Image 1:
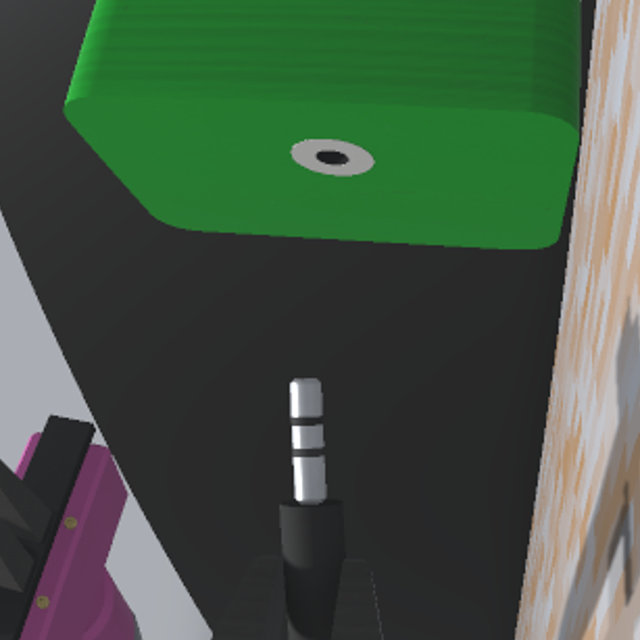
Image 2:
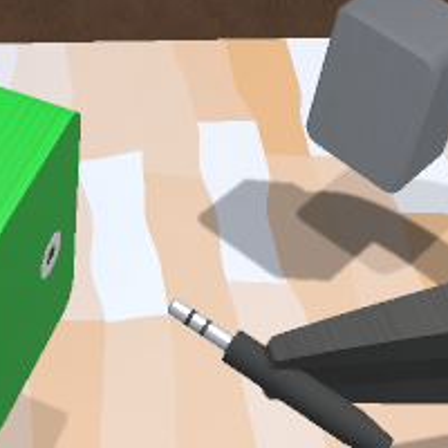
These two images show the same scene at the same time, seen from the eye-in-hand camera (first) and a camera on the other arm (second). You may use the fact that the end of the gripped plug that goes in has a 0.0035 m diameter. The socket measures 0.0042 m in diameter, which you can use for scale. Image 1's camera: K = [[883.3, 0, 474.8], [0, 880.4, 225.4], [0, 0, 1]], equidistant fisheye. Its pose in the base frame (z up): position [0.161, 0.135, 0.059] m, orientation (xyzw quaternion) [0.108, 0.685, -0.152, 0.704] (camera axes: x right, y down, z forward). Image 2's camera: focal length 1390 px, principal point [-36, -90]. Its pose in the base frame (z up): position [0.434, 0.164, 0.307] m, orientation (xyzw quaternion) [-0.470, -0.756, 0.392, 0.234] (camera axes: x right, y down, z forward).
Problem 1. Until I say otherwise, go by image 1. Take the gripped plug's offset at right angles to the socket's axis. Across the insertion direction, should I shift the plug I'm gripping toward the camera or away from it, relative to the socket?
I should shift it toward the camera.

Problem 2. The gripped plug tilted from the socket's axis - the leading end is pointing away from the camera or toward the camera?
toward

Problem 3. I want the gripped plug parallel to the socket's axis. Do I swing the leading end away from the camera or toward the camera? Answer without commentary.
away

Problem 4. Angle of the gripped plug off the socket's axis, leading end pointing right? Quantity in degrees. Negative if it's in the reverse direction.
-8.7

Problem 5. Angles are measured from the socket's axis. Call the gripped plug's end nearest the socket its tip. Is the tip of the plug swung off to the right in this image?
No.
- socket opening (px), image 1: [332, 157]
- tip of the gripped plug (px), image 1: [305, 378]
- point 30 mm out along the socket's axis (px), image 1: [300, 405]
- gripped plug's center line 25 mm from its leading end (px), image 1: [316, 596]
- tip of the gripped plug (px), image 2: [171, 304]
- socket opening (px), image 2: [50, 254]
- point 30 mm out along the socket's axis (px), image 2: [188, 306]
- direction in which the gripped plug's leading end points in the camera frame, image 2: [-0.78, -0.44, 0.45]
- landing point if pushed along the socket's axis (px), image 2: [48, 258]
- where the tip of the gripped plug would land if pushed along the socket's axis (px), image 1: [333, 161]
